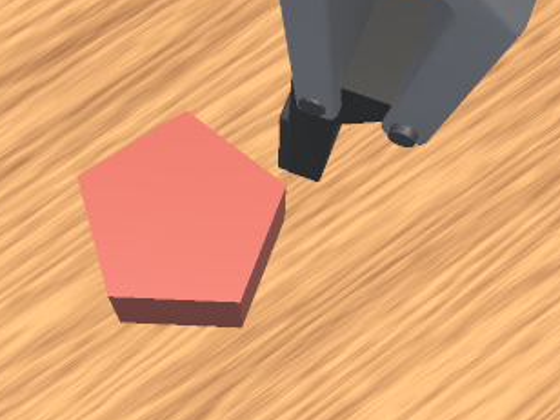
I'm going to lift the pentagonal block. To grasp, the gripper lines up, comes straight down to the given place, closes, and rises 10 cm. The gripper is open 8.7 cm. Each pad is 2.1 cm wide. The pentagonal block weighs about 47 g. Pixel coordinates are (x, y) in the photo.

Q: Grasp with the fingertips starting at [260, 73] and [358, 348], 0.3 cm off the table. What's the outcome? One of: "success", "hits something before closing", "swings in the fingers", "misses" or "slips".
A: slips
